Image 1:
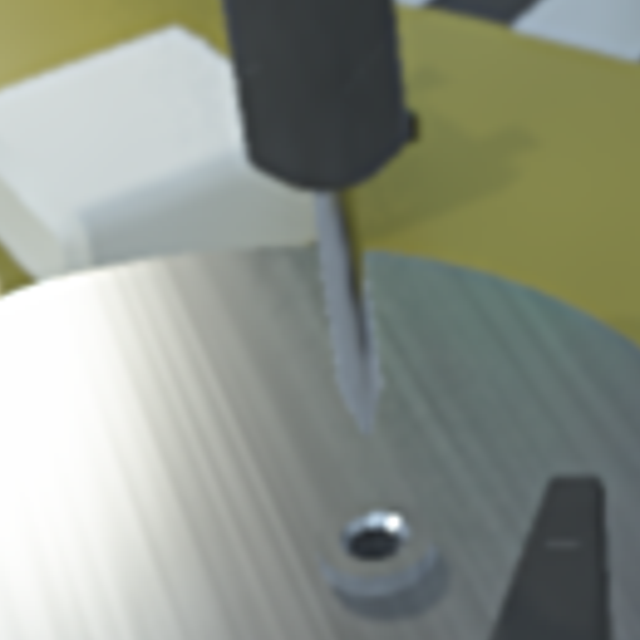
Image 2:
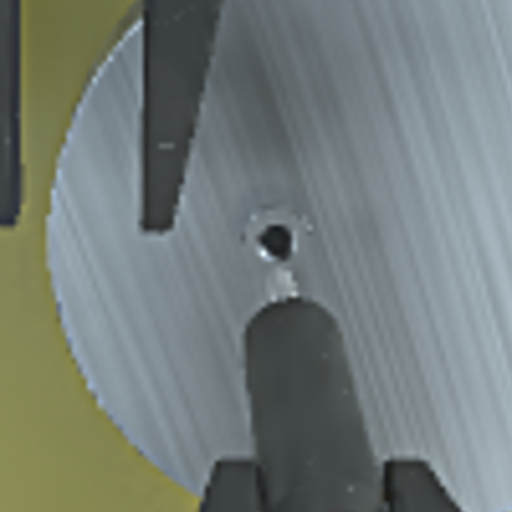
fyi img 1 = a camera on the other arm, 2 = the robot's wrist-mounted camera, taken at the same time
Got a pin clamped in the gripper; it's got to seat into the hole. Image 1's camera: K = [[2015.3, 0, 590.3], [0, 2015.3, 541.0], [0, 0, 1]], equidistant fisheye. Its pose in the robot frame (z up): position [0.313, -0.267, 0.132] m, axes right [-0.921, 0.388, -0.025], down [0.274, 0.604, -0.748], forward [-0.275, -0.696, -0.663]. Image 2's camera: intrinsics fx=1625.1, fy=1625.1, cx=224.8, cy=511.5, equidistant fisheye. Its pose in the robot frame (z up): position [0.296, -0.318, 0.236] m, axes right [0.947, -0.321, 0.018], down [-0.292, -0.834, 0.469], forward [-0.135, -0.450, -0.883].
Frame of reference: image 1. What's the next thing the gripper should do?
It's lined up and straight, so push it straight in.
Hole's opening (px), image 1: (374, 537)
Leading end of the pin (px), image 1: (367, 434)
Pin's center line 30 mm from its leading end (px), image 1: (321, 97)
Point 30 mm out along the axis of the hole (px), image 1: (337, 227)
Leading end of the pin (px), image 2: (277, 268)
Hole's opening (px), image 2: (277, 242)
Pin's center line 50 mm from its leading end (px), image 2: (309, 431)
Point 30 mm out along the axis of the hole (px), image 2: (289, 321)
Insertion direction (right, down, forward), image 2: [-0.02, -0.47, 0.88]
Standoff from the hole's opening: 11 mm
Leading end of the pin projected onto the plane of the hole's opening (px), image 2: (274, 242)
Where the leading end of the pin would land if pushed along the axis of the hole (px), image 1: (379, 537)
